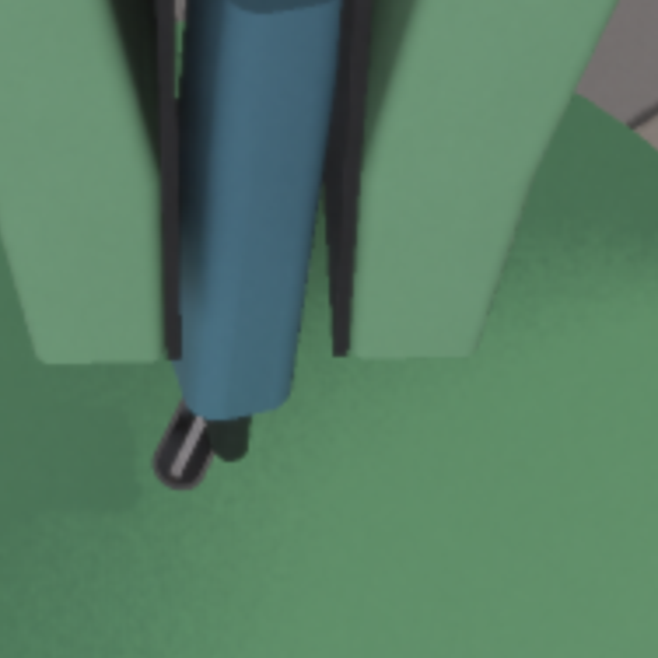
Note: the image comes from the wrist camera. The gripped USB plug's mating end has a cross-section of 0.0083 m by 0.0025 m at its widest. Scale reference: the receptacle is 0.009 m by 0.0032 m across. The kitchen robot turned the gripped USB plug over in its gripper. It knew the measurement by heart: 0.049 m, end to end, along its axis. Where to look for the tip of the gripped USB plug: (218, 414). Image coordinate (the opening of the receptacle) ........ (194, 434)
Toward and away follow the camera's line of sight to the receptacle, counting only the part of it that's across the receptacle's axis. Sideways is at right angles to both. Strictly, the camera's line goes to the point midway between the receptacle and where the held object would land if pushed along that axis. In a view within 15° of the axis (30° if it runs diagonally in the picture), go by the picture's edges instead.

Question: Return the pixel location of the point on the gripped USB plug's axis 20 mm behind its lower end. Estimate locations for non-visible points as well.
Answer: (237, 244)
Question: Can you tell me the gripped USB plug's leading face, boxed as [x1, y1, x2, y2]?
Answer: [191, 366, 247, 464]
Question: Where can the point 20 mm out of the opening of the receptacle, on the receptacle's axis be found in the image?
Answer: (262, 296)
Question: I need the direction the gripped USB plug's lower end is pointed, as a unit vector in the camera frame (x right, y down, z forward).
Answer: [-0.04, 0.64, 0.77]
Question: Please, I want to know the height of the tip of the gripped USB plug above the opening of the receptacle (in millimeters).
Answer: 5.9
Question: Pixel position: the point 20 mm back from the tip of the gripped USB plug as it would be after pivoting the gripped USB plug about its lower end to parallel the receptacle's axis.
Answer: (291, 271)
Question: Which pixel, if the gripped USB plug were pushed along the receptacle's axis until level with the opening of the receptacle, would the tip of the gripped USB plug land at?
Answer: (199, 452)
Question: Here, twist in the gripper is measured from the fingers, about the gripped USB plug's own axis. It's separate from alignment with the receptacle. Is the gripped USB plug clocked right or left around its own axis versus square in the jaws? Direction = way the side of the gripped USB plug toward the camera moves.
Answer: right
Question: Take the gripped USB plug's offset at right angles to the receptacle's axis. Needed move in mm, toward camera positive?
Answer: -1.2 mm
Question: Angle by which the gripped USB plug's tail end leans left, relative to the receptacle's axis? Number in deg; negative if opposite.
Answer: +11
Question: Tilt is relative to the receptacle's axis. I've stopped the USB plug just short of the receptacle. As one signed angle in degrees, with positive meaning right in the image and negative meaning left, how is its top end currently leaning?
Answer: -11°
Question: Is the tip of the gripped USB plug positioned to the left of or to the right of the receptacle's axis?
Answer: right
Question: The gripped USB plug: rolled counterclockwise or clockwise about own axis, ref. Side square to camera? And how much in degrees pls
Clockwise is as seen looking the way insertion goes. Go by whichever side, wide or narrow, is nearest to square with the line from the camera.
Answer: 21° counterclockwise
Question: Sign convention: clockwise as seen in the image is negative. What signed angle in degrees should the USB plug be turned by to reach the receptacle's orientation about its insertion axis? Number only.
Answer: -38
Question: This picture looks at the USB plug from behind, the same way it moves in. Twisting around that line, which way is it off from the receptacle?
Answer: Counterclockwise.
